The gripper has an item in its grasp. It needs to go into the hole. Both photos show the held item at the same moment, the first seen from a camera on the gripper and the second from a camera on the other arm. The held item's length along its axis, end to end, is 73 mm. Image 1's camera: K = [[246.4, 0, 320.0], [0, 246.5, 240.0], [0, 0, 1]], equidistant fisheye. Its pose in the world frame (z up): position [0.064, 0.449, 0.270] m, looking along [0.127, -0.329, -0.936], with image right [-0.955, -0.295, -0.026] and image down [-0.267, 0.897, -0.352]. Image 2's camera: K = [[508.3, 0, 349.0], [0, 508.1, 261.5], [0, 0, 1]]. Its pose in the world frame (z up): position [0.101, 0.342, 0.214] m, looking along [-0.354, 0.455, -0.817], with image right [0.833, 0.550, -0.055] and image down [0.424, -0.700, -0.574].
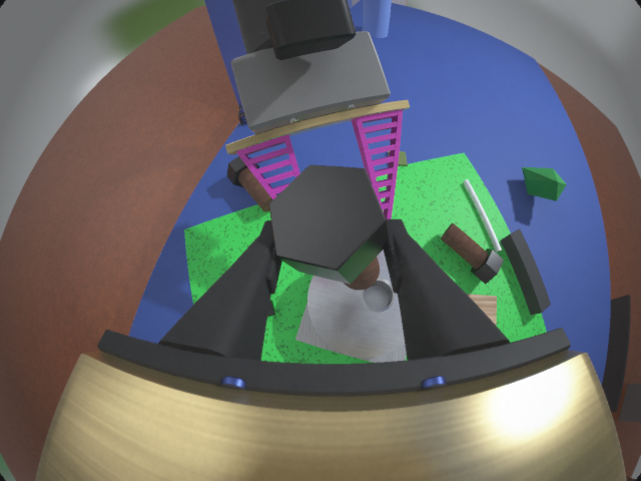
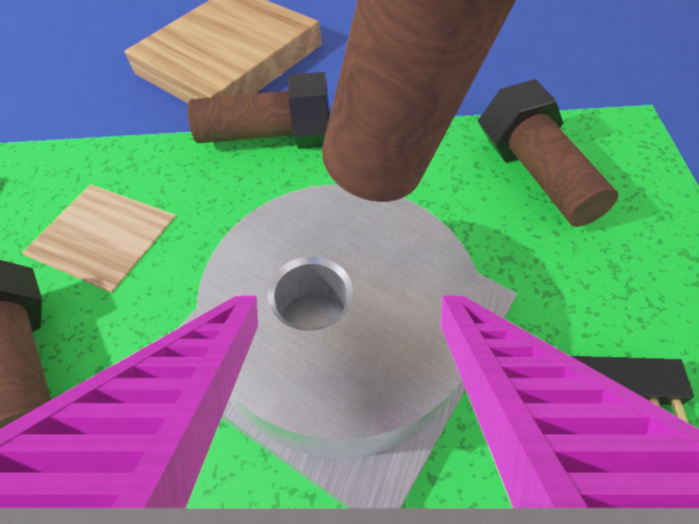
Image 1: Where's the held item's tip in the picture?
(359, 270)
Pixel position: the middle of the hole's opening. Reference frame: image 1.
(378, 294)
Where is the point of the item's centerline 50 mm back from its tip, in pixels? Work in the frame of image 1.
(339, 237)
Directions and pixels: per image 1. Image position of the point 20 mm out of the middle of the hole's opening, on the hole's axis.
(381, 290)
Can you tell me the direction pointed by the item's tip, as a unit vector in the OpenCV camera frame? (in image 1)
[0.30, 0.36, 0.88]
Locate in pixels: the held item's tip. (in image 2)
(373, 159)
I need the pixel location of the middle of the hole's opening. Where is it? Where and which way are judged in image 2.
(310, 292)
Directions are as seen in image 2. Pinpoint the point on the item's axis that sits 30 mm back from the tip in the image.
(415, 46)
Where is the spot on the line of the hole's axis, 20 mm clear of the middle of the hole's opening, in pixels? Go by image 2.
(307, 262)
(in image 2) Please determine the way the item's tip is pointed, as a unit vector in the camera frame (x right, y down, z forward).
[-0.20, 0.48, 0.85]
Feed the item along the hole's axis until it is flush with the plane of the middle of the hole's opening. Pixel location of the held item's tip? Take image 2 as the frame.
(361, 312)
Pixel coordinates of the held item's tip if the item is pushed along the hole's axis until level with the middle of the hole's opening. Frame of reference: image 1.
(355, 292)
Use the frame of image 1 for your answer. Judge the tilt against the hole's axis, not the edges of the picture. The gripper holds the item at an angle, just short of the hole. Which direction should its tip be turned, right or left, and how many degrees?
Left, 11 degrees
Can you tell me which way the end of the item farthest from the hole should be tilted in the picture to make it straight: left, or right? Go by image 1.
Right
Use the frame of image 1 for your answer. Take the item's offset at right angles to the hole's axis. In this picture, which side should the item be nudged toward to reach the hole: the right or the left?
It should be nudged toward the right.
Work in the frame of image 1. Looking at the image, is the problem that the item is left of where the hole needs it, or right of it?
It's left of it.
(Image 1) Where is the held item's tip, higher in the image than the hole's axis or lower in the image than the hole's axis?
higher
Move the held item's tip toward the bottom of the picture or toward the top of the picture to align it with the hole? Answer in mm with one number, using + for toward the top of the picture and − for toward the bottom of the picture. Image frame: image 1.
-2.7
